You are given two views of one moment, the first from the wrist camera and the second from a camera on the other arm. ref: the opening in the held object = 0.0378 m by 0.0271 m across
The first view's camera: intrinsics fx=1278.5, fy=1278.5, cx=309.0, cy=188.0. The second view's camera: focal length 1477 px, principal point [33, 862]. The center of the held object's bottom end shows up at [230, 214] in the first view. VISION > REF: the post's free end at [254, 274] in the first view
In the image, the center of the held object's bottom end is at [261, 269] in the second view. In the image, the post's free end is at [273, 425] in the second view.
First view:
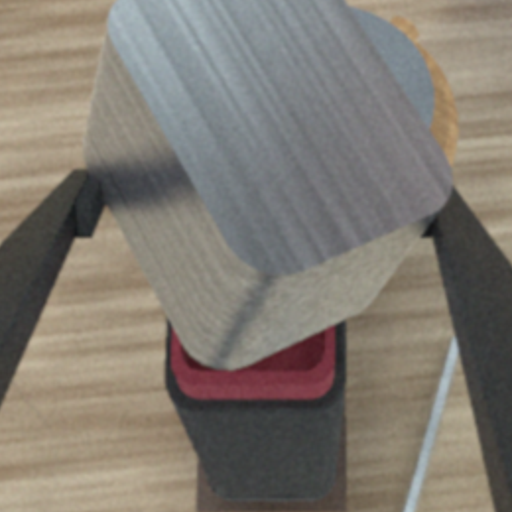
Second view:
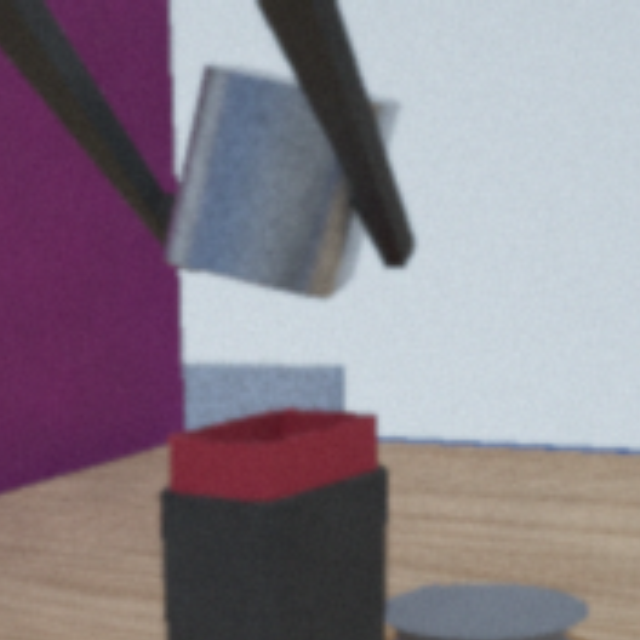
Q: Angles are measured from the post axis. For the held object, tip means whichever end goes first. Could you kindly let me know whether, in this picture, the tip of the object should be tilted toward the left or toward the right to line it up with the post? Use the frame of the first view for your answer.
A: The tip should be tilted toward the right.
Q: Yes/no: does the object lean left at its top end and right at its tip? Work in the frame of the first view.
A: no
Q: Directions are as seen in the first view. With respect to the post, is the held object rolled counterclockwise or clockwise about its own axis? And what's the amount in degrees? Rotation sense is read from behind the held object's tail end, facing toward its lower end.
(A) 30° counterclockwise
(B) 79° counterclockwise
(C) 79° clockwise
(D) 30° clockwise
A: A
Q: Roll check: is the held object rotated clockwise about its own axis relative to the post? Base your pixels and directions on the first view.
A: No
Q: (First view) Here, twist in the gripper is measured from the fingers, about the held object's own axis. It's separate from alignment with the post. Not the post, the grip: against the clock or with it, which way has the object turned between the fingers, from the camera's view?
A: against
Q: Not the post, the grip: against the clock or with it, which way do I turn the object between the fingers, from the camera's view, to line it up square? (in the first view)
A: with
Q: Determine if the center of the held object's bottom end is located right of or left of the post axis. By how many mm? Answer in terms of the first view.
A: Left, 2.3 mm
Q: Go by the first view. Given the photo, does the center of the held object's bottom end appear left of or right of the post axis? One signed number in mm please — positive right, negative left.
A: -2.3
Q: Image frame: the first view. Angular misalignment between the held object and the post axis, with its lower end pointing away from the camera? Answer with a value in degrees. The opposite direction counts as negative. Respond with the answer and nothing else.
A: -5
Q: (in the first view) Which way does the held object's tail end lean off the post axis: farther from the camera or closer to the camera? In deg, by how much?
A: Farther, 5°
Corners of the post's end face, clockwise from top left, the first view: [178, 170], [333, 170], [334, 385], [170, 385]
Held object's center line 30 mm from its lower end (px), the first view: [279, 103]
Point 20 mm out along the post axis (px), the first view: [248, 232]
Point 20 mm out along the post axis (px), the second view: [272, 314]
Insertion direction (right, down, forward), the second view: [0.08, 0.90, 0.42]
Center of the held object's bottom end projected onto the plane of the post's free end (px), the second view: [263, 424]
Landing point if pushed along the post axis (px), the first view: [240, 275]
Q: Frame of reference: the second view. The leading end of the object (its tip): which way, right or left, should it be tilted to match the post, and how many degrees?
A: Right, 16°
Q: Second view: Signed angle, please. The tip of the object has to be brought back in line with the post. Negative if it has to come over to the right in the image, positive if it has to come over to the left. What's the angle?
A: -16°
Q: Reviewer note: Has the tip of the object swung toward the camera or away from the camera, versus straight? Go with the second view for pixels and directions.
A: The tip has swung 4° away from the camera.
